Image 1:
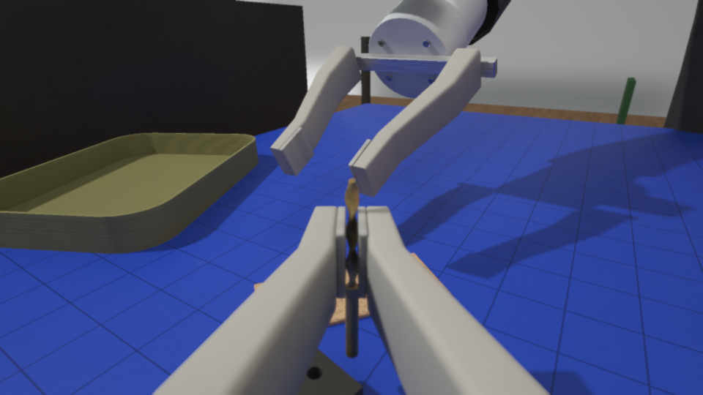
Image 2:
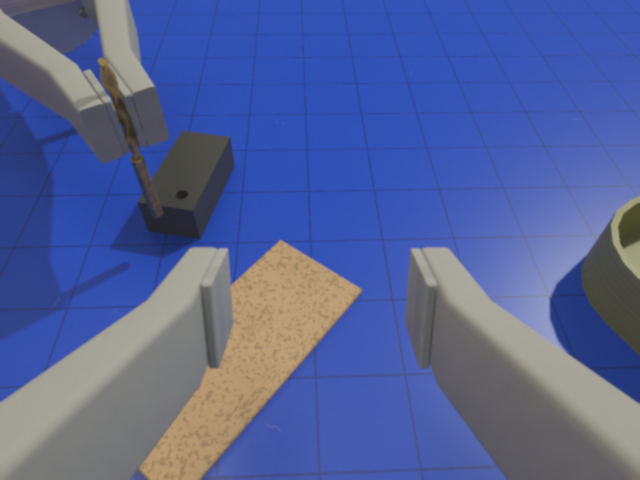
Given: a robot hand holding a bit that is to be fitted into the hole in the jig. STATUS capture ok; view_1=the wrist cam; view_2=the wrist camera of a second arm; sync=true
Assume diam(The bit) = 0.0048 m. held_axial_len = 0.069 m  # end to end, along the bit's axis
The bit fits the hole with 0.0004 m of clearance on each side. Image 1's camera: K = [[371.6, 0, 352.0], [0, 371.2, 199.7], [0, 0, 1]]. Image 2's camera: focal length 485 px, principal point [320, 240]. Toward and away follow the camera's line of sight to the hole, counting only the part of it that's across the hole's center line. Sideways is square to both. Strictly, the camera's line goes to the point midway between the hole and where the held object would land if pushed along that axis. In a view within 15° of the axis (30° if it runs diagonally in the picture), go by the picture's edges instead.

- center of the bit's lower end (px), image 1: [352, 354]
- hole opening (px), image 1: [314, 372]
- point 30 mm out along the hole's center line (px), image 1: [309, 306]
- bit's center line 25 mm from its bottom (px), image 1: [352, 299]
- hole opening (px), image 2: [181, 194]
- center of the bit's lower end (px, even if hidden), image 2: [157, 214]
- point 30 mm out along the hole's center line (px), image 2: [165, 138]
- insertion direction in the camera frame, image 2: [-0.02, 0.66, 0.75]
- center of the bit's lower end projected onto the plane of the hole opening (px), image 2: [157, 216]
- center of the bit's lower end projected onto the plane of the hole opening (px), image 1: [352, 357]
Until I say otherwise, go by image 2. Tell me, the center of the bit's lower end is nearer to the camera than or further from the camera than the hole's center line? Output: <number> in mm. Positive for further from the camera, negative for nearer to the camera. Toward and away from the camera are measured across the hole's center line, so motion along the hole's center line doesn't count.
-9.6
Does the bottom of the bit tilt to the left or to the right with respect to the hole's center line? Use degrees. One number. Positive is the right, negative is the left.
0.5
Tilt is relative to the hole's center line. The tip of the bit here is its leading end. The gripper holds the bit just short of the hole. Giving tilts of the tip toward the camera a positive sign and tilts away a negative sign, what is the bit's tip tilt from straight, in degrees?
-2.4°
